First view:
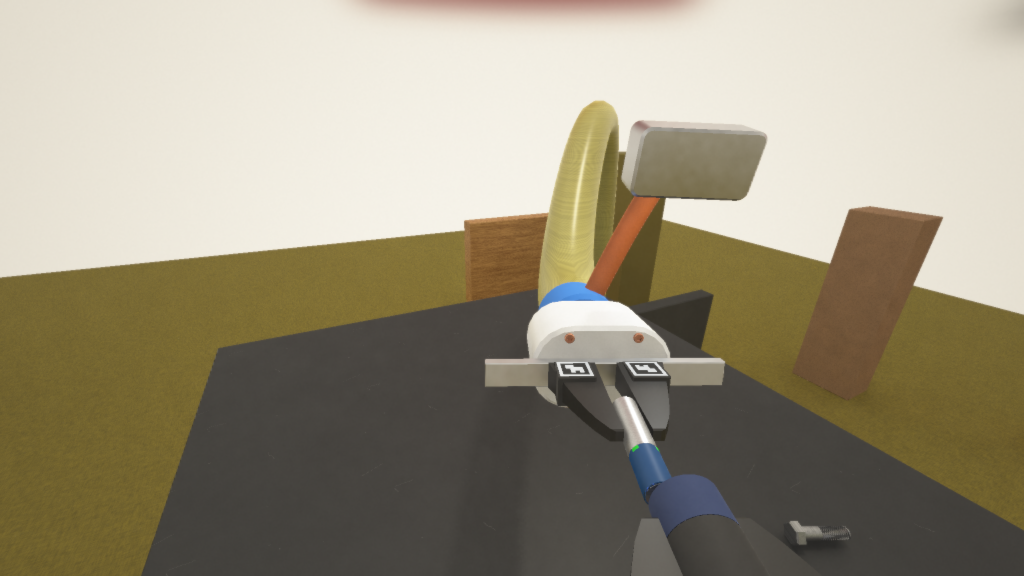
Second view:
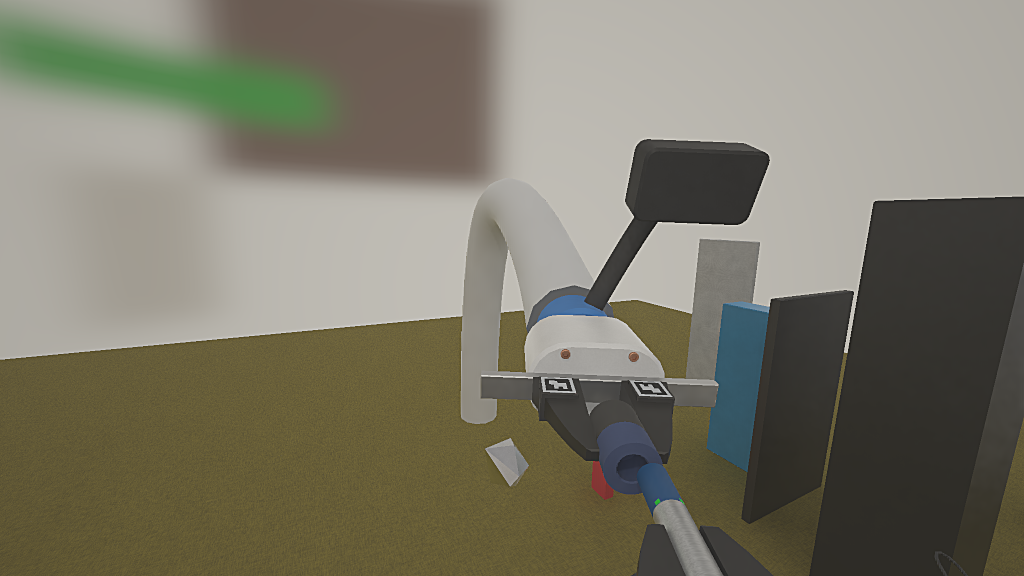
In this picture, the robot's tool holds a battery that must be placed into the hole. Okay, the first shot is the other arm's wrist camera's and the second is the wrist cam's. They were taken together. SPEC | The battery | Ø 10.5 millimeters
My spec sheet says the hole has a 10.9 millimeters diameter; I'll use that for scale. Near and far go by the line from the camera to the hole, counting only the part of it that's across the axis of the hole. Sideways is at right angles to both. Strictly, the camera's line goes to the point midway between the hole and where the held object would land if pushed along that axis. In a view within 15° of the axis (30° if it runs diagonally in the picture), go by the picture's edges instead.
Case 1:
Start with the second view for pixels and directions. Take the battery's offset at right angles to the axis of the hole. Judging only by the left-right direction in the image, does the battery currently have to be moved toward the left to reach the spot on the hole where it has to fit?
Yes

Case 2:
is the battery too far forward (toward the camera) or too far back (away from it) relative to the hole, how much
too far back, 3 mm

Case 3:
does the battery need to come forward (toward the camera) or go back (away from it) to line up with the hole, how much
forward, 3 mm

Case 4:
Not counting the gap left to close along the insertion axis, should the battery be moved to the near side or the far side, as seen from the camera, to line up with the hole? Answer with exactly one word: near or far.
near
